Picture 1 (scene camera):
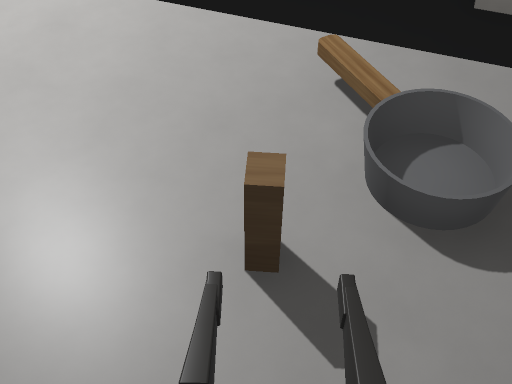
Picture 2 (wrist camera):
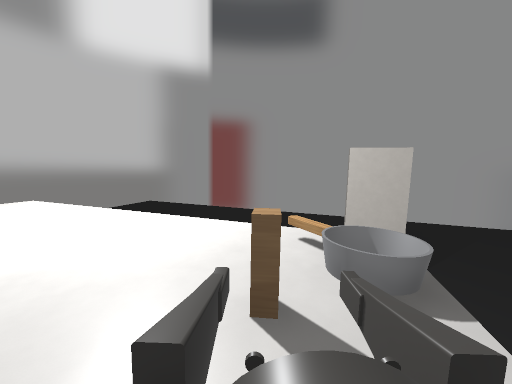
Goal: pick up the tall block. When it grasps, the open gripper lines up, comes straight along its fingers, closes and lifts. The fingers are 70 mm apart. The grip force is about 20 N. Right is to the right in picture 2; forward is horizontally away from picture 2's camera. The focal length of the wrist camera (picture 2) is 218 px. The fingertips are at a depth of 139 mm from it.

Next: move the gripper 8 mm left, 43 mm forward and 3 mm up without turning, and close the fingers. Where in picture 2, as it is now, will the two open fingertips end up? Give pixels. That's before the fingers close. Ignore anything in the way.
(226, 250) and (310, 252)

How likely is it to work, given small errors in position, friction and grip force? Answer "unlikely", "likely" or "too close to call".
unlikely
